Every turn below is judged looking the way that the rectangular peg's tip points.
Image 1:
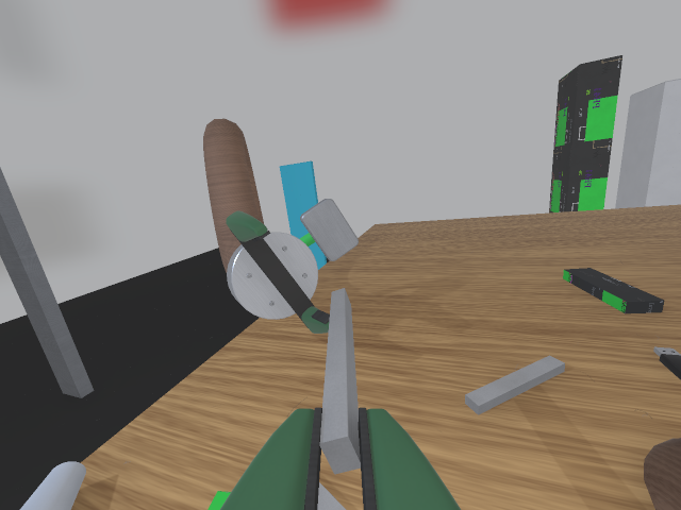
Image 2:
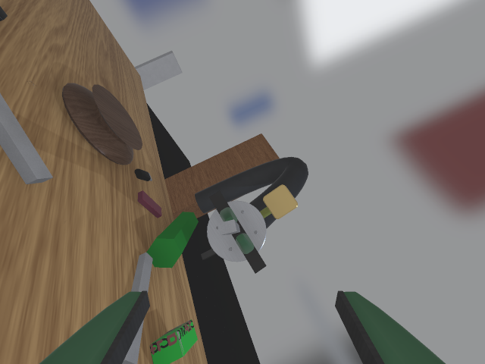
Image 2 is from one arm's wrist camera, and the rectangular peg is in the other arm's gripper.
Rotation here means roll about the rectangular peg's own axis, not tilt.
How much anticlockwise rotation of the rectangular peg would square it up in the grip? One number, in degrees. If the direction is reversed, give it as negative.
-19.4
